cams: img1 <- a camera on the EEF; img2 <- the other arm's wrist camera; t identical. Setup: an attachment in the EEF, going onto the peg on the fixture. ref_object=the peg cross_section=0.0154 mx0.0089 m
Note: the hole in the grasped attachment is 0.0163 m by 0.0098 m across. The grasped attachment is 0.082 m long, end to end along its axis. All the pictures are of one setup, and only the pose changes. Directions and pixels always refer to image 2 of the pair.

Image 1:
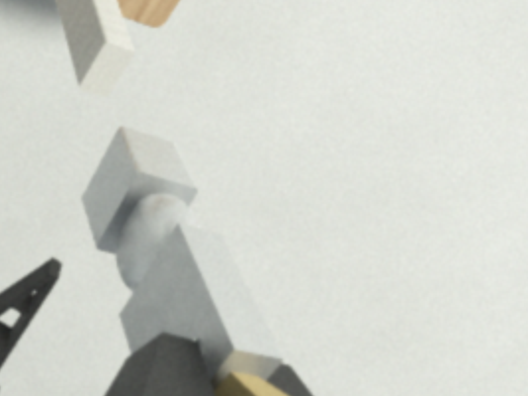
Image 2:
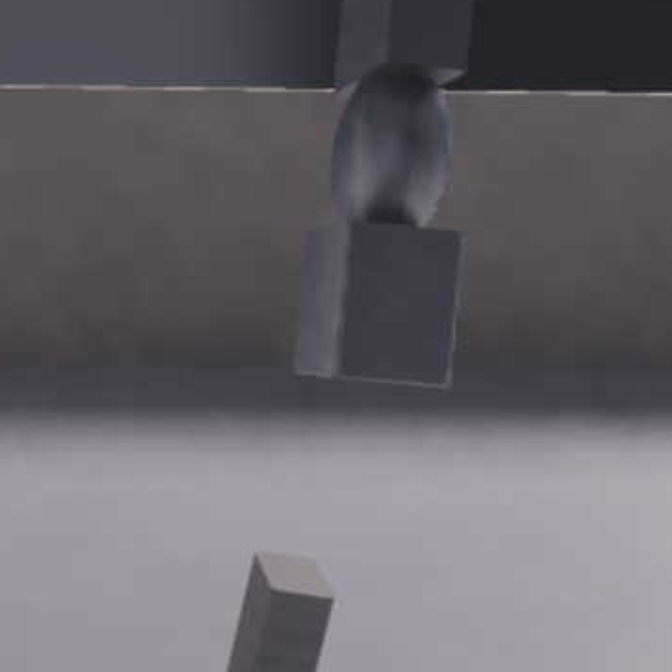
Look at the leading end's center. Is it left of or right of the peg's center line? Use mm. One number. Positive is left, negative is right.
-3
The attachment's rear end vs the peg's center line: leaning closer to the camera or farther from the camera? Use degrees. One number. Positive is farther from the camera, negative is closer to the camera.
9
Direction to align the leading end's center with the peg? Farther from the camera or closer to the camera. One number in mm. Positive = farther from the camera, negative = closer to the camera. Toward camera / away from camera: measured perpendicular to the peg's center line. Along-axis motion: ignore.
5
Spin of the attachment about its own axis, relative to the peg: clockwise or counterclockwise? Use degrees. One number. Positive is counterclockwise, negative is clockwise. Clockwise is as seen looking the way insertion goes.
0

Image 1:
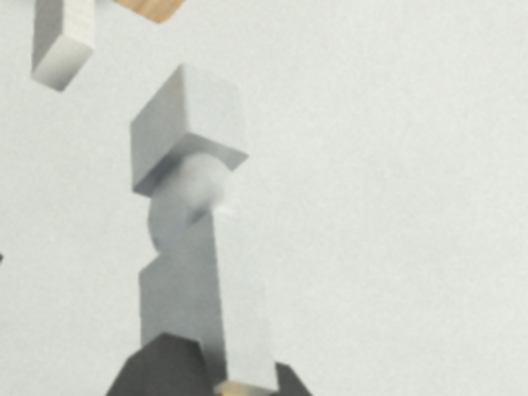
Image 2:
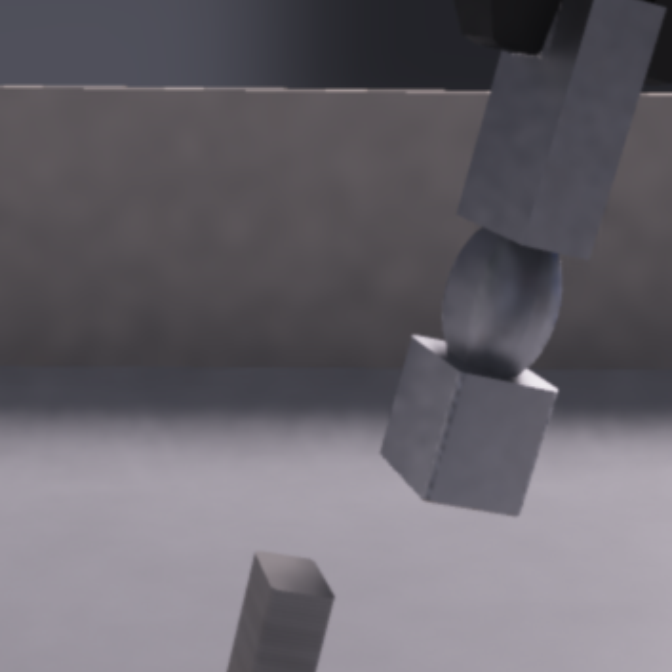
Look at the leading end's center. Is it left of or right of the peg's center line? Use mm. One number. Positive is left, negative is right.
-18
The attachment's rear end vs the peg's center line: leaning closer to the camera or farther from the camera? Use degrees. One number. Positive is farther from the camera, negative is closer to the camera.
-1
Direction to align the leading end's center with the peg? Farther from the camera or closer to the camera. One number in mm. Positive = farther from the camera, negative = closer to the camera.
-20
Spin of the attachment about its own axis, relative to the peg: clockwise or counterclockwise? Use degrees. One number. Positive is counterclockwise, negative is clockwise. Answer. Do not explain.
4

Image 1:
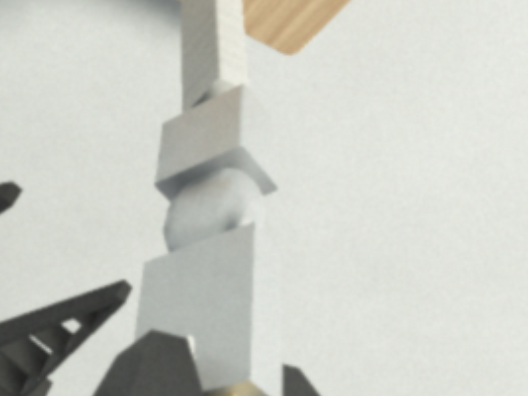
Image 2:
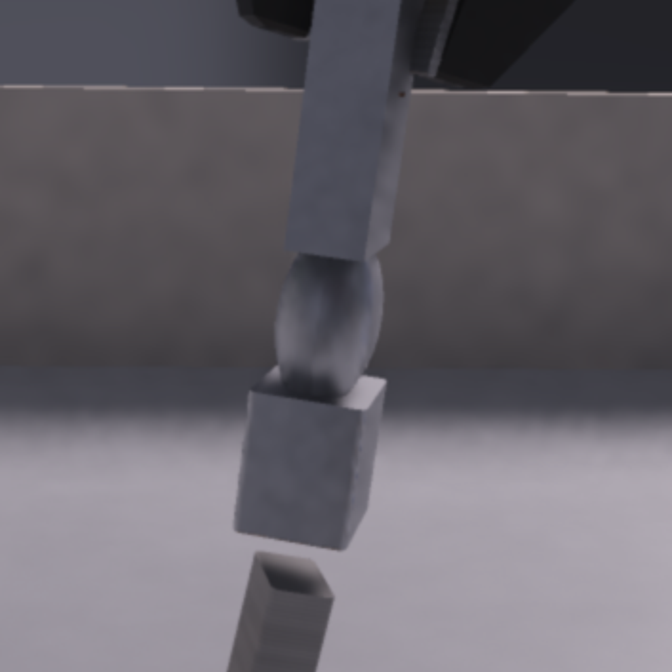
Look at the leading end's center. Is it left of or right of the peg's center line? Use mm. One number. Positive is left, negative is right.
1
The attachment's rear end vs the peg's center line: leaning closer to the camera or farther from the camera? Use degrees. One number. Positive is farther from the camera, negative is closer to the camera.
-1
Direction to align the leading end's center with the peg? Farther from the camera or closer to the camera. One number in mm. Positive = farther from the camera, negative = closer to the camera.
-2
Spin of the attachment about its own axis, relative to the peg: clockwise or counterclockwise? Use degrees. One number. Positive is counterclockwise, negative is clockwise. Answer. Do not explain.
-21
